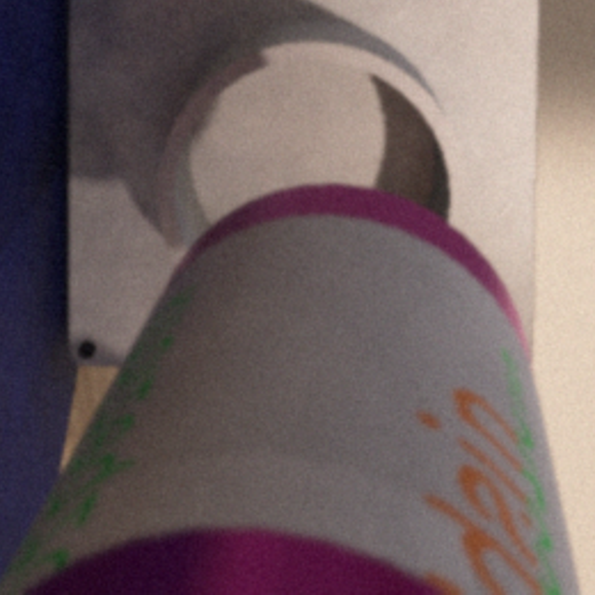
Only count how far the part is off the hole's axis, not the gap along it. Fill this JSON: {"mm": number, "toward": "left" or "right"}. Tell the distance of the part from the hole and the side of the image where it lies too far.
{"mm": 4.2, "toward": "right"}
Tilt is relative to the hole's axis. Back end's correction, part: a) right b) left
a
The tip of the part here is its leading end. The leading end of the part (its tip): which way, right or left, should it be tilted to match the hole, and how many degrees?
Left, 6°
